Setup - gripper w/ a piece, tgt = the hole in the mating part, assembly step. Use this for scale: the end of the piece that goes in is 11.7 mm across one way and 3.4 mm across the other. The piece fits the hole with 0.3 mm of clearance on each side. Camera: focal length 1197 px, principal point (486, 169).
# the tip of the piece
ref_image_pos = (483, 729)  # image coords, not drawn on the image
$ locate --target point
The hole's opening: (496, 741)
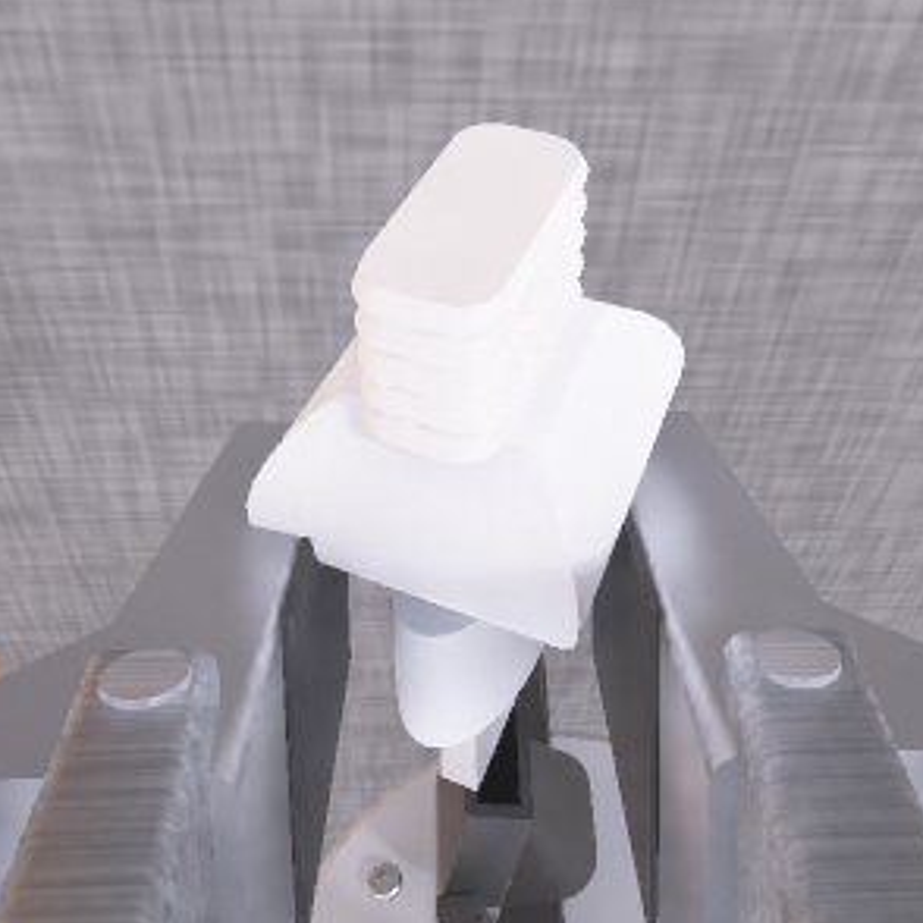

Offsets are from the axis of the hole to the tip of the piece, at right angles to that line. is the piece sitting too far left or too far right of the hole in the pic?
too far left
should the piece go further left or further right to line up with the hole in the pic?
further right
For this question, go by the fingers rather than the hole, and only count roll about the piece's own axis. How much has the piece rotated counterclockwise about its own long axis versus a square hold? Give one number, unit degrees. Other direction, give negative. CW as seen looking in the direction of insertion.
-24
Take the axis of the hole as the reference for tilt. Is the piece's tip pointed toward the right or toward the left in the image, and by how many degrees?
Toward the right, 9°
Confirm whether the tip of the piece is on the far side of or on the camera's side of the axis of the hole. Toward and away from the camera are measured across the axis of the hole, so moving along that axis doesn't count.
camera's side
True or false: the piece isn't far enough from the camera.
True
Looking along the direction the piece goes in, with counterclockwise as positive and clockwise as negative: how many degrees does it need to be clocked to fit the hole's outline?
24°
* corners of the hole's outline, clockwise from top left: (475, 681), (514, 683), (520, 806), (477, 803)
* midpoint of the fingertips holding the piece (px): (469, 537)
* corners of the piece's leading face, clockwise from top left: (490, 673), (521, 685), (477, 790), (444, 777)
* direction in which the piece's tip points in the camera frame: [0.01, 0.82, 0.58]
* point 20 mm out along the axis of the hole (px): (533, 619)
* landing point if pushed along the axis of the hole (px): (476, 757)
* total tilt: 9 degrees
